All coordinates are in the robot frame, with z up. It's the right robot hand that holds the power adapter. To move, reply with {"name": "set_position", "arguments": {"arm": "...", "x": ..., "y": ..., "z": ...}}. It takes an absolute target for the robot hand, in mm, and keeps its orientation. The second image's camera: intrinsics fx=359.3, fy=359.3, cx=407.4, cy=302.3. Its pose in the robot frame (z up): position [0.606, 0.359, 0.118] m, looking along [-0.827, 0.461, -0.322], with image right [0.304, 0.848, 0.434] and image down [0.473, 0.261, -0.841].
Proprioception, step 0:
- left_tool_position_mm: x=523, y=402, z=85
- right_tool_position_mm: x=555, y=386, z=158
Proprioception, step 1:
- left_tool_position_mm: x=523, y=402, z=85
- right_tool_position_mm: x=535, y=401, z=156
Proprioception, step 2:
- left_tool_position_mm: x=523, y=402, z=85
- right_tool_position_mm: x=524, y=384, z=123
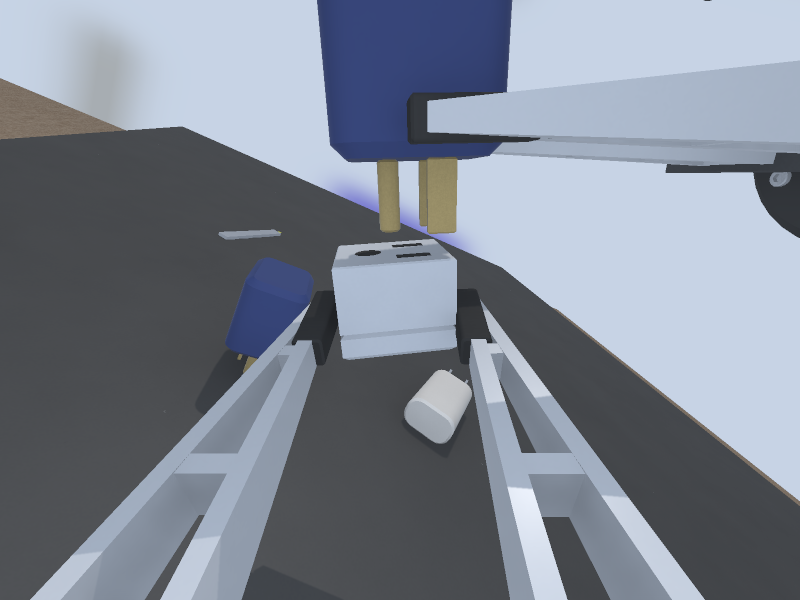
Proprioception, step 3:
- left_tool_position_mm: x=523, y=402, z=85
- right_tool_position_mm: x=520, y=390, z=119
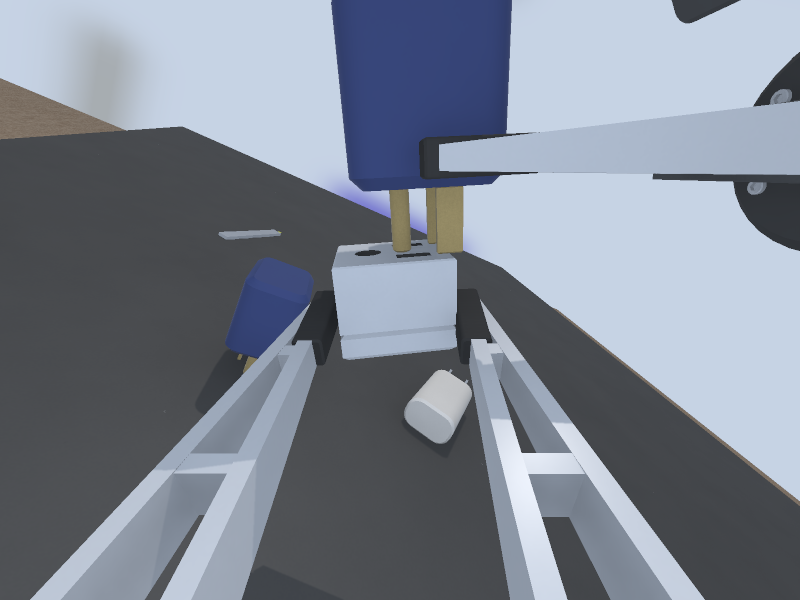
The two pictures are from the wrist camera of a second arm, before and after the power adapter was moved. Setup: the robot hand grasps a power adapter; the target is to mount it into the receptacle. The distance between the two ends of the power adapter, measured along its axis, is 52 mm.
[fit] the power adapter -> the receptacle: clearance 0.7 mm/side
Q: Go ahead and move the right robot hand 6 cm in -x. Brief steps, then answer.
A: Now at x=520, y=390, z=119
Move by x=-60, y=0, z=0
x: 520 - 60 = 460
y: 390 + 0 = 390
z: 119 + 0 = 119
Answer: {"name": "set_position", "arguments": {"arm": "right", "x": 460, "y": 390, "z": 119}}

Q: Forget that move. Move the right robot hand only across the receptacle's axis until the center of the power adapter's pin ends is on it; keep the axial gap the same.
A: {"name": "set_position", "arguments": {"arm": "right", "x": 517, "y": 383, "z": 115}}
